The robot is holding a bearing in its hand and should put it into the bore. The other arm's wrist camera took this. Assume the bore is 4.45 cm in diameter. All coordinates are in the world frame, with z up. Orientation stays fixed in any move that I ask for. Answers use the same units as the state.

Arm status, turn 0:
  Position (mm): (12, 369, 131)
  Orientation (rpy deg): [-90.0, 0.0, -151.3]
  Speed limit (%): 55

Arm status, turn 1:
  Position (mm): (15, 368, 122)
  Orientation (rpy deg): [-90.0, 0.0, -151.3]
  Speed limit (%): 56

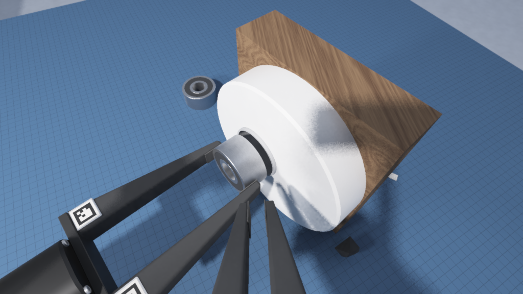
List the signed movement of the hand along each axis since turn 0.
(3, -1, -9)
